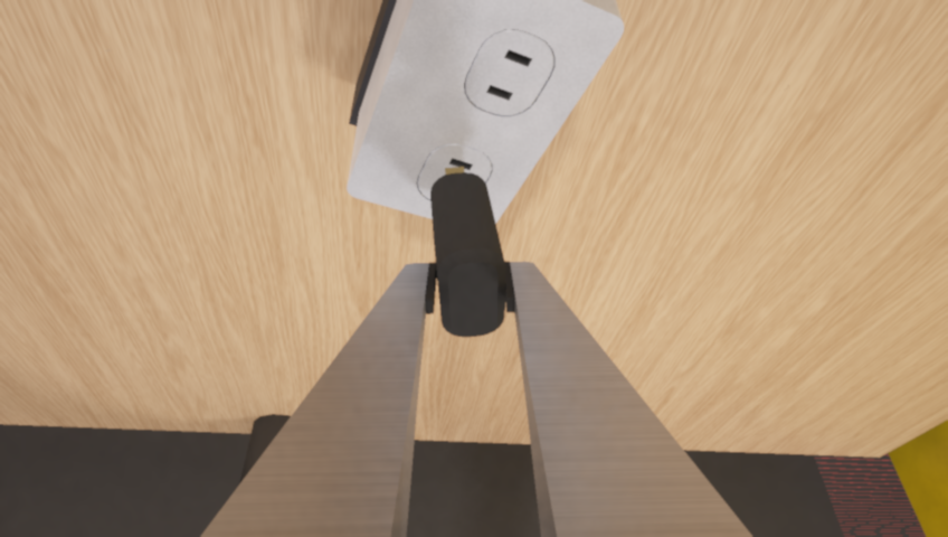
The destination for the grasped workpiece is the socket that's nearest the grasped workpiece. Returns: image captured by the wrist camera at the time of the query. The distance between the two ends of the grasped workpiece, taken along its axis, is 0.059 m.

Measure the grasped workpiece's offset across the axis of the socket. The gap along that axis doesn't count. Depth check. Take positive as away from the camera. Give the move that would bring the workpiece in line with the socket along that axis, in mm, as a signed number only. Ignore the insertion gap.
+0.9
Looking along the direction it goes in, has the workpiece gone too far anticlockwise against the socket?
Yes
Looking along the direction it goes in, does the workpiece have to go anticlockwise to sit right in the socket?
No
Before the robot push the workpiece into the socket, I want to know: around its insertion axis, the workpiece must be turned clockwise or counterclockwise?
Clockwise
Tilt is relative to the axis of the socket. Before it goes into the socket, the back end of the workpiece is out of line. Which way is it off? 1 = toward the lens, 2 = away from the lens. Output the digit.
1
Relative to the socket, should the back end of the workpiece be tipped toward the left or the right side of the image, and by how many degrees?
Toward the left side, 5 degrees
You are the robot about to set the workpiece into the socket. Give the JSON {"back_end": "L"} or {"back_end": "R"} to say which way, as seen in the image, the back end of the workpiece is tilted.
{"back_end": "R"}
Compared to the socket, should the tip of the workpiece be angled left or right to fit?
Right.
